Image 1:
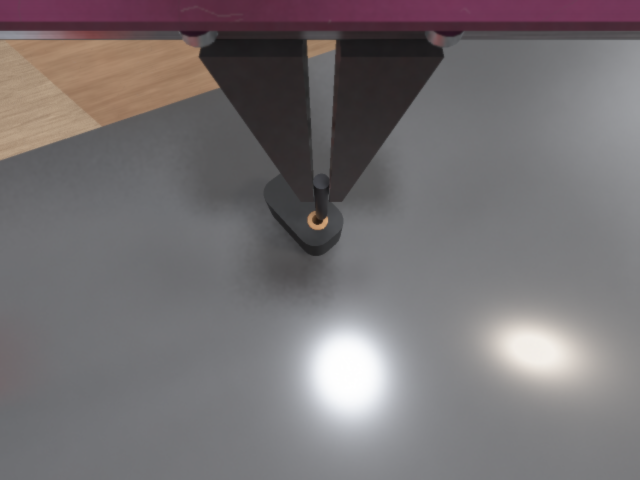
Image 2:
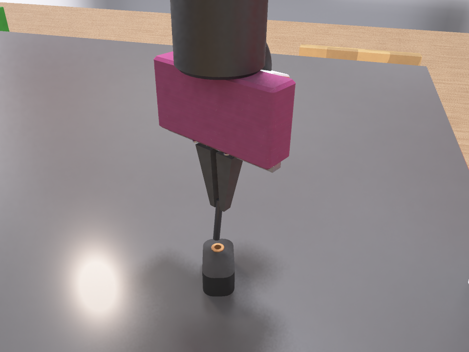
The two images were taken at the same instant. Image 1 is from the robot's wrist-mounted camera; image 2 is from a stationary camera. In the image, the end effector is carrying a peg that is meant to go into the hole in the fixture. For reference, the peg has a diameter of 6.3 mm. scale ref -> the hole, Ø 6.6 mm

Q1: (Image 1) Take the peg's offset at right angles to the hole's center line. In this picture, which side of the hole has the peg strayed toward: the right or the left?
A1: It has strayed toward the right.

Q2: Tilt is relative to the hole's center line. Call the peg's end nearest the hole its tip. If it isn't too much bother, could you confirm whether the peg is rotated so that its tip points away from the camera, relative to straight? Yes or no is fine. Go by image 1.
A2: Yes

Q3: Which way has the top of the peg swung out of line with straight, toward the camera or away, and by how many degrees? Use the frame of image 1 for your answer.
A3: Toward the camera, 7°

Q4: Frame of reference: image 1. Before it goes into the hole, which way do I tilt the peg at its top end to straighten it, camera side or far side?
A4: Far side
